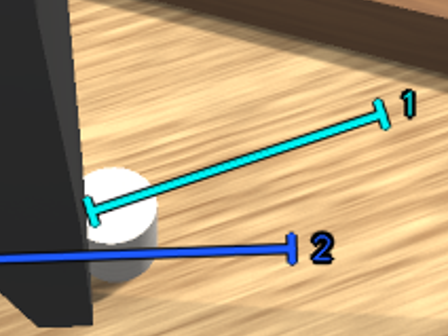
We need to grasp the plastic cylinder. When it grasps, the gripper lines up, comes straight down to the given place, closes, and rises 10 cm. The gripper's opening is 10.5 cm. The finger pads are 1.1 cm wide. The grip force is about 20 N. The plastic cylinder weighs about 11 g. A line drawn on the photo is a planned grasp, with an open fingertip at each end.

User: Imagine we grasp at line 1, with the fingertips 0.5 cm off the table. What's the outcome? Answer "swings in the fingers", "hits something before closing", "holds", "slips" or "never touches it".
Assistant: hits something before closing
